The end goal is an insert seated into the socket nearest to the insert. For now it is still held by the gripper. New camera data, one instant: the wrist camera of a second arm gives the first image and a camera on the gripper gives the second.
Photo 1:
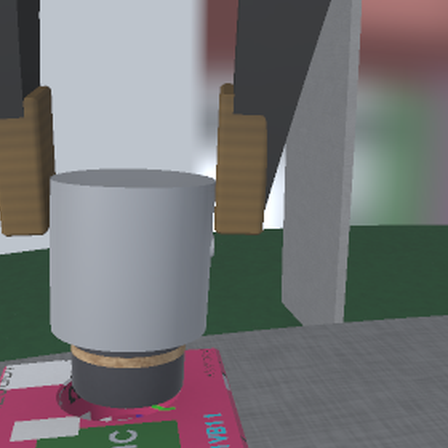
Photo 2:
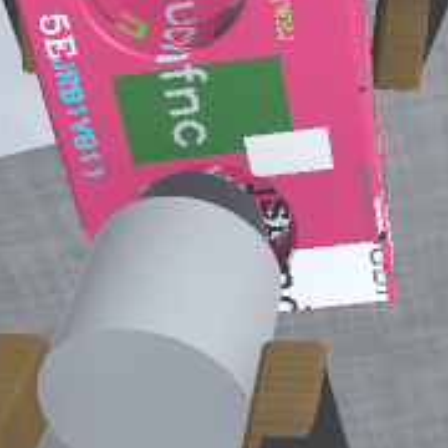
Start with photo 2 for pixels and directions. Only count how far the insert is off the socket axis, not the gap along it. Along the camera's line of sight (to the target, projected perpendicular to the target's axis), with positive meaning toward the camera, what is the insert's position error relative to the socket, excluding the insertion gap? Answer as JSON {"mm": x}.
{"mm": 2.2}
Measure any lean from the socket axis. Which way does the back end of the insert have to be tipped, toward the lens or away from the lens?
Toward the lens
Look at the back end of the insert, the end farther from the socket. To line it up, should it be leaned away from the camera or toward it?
Toward it
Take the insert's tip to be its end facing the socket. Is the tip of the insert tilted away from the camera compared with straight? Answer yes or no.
no
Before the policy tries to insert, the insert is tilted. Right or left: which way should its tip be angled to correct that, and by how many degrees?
Left, 4 degrees
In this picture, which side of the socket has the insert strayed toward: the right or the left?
It has strayed toward the left.
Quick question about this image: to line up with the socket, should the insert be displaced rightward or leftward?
It should be displaced rightward.
